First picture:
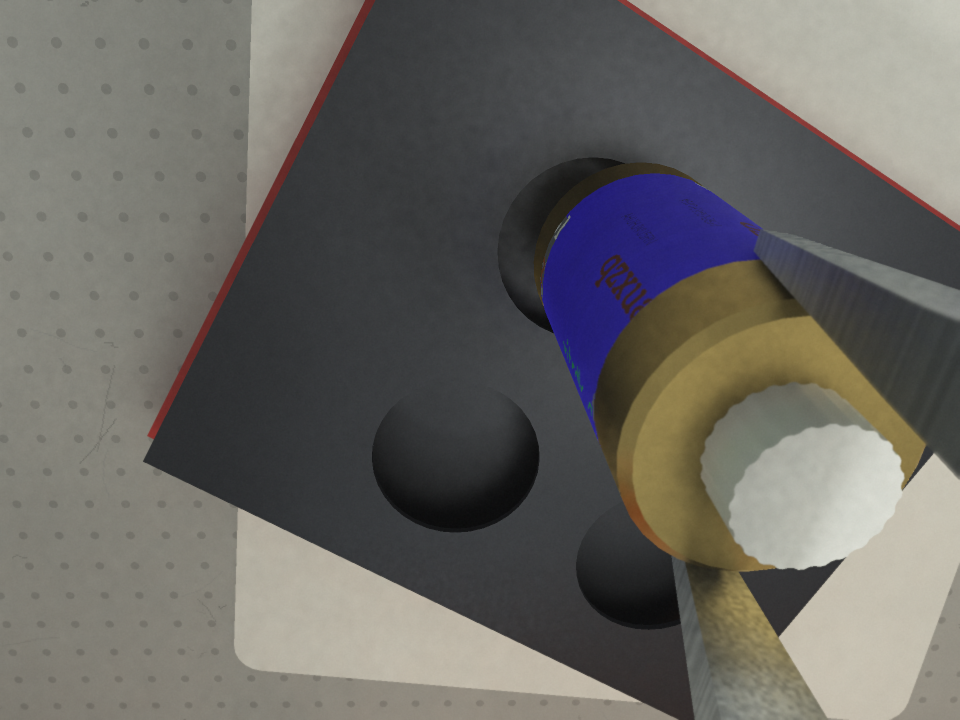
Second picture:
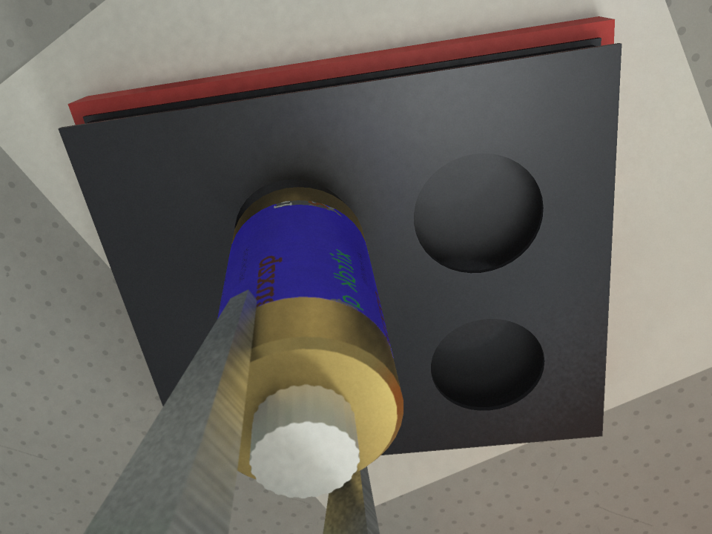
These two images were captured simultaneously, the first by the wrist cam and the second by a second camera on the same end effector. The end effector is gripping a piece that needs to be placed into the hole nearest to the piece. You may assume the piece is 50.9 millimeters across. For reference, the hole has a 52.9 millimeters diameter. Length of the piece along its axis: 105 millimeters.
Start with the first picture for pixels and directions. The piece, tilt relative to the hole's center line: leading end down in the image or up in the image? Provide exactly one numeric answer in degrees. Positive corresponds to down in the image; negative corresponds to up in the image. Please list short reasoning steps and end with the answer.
Leading end at (628, 257)
50 mm back along its center line: (690, 337)
If it were straight, that would be at (678, 307)
The difference has a component of 31.3 px down in the image
At about 4.73 px/mm, that's 31.3 / 4.73 = 6.6 mm
Its tail end leans asin(6.6 / 50) = 8° that way, so its leading end points up in the image
Answer: -8
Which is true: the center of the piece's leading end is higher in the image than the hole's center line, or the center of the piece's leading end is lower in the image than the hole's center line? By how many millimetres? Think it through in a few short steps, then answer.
Leading end at (628, 257), hole at (588, 251)
Gap along the axis ≈ 20.7 mm
Pushed straight in, it lands at (613, 243)
Its miss has a component of 7.7 px up in the image
Scale that way ≈ 3.44 px/mm
Offset = 7.7 / 3.44 = 2.2 mm
Answer: Higher, 2.2 mm
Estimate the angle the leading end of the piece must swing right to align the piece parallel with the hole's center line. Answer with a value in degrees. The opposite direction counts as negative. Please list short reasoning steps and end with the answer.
Leading end at (628, 257)
50 mm back along its center line: (690, 337)
If it were straight, that would be at (678, 307)
The difference has a component of 14.8 px right
At about 4.87 px/mm, that's 14.8 / 4.87 = 3.0 mm
Its tail end leans asin(3.0 / 50) = 3° that way, so its leading end points left
Answer: 3
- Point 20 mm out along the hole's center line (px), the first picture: (600, 265)
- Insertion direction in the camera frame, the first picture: [-0.02, -0.32, 0.95]
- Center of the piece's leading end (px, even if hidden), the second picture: (299, 246)
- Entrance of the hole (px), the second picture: (296, 239)
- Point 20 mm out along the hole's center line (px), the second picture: (289, 259)
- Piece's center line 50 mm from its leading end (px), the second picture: (301, 321)
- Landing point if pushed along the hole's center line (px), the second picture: (305, 225)
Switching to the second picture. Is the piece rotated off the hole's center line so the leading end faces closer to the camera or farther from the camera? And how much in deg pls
Closer, 1 deg
